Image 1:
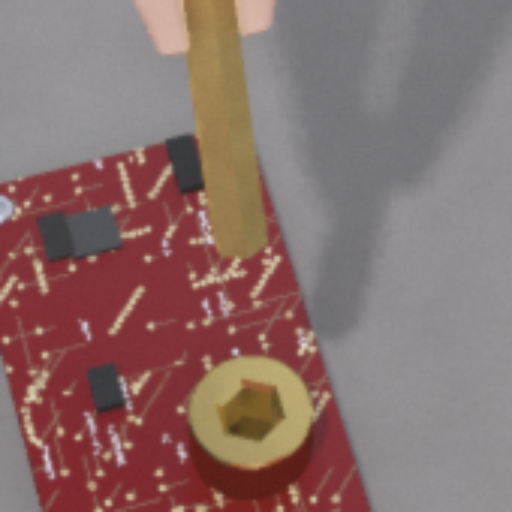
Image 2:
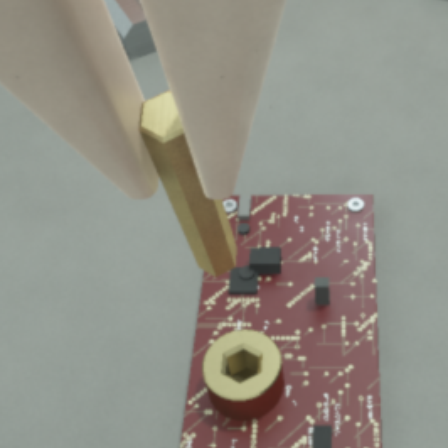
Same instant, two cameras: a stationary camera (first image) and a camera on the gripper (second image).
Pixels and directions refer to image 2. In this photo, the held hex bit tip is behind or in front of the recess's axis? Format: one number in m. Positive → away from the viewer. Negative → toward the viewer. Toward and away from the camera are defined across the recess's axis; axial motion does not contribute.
-0.0030
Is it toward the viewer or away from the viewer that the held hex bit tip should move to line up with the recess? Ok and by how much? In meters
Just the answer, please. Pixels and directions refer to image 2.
0.0030 m away
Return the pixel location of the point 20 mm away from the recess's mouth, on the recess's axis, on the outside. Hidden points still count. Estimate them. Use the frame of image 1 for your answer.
(248, 349)
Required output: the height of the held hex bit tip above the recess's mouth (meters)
0.0475
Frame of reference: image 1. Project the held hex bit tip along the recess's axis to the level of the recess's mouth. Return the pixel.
(245, 393)
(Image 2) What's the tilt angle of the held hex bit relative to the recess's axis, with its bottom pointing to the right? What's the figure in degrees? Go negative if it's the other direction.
3
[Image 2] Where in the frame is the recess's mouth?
(241, 362)
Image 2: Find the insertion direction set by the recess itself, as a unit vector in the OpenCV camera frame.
[0.02, 0.67, 0.74]
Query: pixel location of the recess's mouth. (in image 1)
(250, 410)
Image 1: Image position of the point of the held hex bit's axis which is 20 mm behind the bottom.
(226, 144)
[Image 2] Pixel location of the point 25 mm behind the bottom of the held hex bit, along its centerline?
(200, 209)
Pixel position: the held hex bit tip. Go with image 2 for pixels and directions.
(218, 258)
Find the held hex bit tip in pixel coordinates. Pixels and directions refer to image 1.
(240, 242)
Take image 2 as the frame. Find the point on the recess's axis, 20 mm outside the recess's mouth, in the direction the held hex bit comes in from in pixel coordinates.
(233, 318)
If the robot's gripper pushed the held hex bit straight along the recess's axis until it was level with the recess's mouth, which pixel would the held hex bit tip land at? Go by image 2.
(241, 373)
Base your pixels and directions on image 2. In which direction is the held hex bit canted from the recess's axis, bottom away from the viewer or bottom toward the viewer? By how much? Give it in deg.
16° away
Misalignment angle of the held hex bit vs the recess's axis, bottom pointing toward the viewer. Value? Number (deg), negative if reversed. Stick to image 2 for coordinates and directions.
-16
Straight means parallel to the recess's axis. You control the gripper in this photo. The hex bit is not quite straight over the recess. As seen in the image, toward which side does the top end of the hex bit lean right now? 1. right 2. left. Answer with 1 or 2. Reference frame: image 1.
2
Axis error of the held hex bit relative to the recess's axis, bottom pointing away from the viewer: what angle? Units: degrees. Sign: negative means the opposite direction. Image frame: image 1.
-16
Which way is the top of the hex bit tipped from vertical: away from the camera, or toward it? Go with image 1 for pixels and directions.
away
